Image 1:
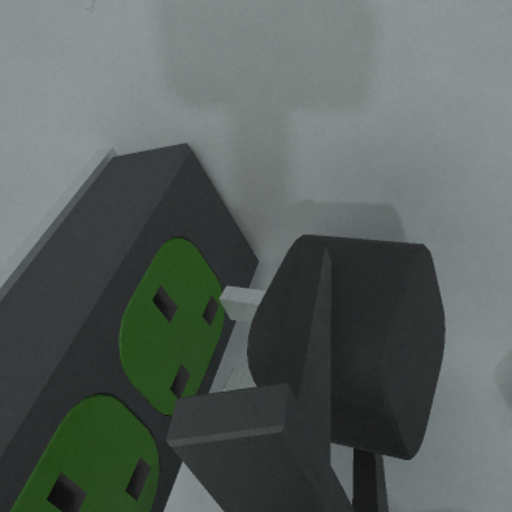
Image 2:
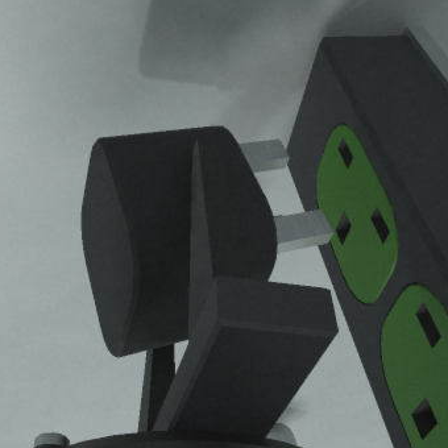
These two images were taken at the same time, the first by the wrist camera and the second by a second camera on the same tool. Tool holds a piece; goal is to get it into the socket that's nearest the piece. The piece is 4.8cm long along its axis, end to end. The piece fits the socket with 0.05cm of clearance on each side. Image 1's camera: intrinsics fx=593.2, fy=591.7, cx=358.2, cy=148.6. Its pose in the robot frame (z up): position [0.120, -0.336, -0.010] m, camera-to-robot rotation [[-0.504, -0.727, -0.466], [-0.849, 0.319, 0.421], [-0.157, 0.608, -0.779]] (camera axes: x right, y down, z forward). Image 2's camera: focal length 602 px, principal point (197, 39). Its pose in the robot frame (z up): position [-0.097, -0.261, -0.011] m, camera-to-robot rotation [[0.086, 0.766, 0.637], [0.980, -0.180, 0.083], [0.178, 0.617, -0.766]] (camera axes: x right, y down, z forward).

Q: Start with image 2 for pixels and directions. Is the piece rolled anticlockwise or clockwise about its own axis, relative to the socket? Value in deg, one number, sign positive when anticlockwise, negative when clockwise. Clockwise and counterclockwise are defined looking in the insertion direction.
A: 0

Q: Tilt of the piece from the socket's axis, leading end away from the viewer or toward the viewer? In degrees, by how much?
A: 10° away

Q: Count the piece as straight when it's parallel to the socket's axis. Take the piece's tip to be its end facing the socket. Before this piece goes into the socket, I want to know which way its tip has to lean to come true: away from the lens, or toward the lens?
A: Toward the lens

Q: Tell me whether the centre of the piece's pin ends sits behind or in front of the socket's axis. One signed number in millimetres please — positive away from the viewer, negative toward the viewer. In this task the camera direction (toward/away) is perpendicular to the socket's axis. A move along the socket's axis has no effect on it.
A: -1.2

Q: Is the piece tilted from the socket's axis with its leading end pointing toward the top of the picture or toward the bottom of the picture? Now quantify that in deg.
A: 5° up

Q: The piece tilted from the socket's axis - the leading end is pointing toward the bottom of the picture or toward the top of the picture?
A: Up

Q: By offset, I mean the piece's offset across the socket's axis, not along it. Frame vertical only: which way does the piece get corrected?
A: Toward the bottom

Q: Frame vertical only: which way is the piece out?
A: Toward the top

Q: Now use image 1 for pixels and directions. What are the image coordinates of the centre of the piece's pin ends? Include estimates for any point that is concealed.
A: (237, 321)

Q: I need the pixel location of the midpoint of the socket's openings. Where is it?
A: (179, 322)

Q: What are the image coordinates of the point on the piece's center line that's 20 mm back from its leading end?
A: (308, 332)

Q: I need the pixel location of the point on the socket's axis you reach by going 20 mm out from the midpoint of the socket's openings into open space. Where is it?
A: (247, 316)

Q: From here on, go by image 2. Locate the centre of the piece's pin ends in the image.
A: (291, 212)

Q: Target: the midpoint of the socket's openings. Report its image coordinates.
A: (351, 210)

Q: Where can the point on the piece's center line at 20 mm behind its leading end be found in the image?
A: (219, 225)

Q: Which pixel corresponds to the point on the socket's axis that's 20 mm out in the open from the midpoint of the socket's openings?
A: (277, 216)

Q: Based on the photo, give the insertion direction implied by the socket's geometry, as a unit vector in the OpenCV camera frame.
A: [0.98, -0.01, 0.22]

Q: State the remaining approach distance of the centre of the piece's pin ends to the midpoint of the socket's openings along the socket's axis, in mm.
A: 16.6 mm

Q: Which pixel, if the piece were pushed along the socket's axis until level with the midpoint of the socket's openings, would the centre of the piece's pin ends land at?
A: (352, 207)

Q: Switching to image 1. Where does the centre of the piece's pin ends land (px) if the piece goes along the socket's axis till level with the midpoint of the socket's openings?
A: (182, 325)

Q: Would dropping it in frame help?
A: No

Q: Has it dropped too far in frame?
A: Yes

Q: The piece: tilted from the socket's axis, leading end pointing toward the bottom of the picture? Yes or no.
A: No

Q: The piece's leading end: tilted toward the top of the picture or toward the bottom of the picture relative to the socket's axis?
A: Up
